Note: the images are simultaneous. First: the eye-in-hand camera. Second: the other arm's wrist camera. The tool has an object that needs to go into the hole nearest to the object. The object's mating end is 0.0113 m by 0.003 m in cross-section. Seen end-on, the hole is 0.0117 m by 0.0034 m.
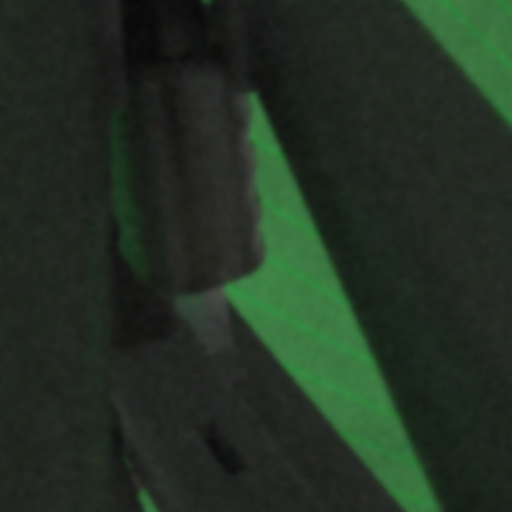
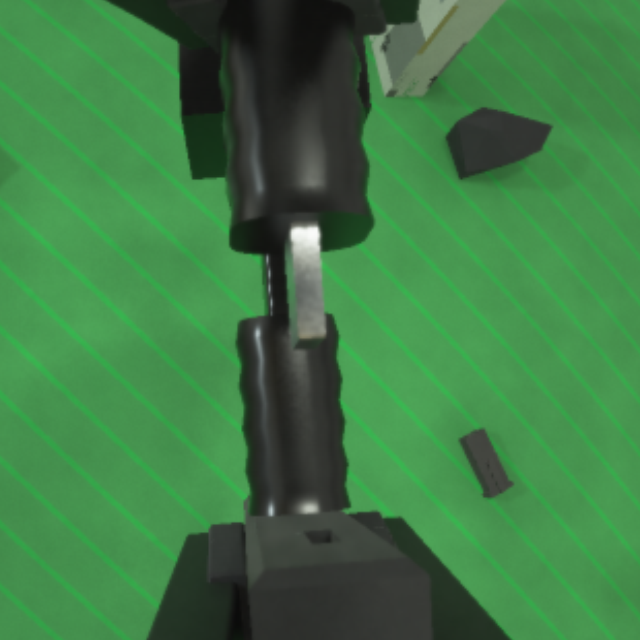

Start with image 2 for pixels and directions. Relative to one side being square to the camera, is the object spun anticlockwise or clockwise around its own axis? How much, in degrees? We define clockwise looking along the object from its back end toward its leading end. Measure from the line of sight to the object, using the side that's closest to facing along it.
Anticlockwise, 5°
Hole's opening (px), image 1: (221, 446)
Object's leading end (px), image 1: (203, 328)
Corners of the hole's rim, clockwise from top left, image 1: (194, 426), (215, 418), (250, 467), (227, 476)
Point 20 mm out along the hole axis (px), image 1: (206, 341)
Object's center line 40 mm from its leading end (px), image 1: (165, 55)
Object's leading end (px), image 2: (308, 344)
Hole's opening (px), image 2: (321, 536)
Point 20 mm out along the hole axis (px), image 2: (309, 362)
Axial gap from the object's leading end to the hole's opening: 22.2 mm
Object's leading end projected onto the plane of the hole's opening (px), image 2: (321, 536)
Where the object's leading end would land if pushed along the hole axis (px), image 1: (220, 445)
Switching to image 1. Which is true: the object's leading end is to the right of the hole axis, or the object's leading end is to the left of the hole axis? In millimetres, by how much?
Left, 0.1 mm
